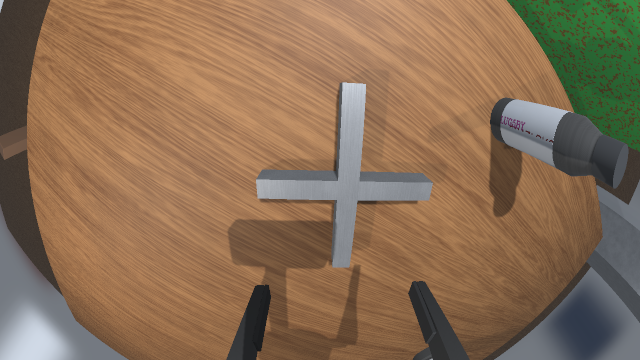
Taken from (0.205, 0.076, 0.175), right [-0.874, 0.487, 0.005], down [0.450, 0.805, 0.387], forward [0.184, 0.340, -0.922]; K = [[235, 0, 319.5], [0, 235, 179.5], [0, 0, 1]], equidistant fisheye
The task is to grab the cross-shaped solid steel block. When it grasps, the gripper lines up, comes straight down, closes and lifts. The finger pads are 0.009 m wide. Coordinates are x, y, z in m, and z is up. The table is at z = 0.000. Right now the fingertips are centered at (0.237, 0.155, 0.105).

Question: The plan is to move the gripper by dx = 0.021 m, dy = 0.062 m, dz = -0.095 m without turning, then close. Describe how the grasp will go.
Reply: It swings in the fingers, since they grip too far from its center of mass.

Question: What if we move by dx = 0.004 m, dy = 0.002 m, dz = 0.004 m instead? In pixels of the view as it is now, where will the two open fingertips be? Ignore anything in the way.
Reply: (263, 302) and (404, 299)

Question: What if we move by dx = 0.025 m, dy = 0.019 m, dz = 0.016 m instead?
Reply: (249, 345) and (380, 346)

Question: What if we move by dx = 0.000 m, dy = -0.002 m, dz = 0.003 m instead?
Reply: (265, 292) and (410, 289)

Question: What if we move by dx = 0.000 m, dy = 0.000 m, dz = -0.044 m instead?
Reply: (281, 235) and (388, 234)

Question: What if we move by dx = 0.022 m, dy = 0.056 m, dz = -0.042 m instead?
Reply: (300, 300) and (386, 297)

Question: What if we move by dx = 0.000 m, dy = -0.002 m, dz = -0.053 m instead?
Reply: (282, 223) and (383, 223)

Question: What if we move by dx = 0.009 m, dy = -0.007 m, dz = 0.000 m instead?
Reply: (246, 286) and (388, 287)

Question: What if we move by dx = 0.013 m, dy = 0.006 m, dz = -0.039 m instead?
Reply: (268, 253) and (374, 254)
